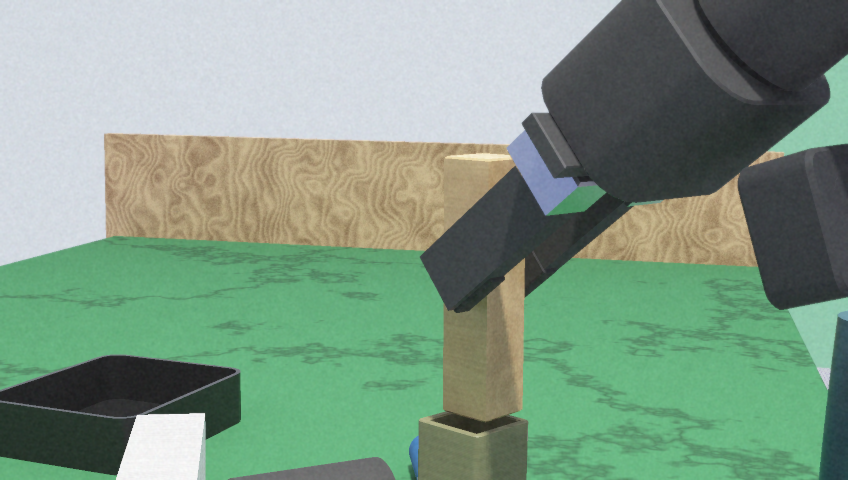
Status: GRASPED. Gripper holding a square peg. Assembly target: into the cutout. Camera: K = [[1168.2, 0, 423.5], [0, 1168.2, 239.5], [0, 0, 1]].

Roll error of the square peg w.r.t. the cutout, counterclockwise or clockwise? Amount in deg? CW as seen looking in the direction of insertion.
0°
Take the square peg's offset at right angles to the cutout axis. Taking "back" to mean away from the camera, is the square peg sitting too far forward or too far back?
too far back
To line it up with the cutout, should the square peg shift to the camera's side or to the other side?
the camera's side
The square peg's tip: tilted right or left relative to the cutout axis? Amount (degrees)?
1° right
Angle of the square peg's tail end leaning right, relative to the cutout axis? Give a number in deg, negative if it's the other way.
-1
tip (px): (482, 411)
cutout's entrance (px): (473, 419)
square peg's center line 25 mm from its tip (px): (483, 346)
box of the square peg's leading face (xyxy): [445, 400, 519, 422]
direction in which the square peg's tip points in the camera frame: [0.00, 0.99, 0.15]
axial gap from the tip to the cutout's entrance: 0.0027 m
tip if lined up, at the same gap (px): (473, 412)
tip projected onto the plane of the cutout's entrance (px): (482, 418)
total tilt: 1°
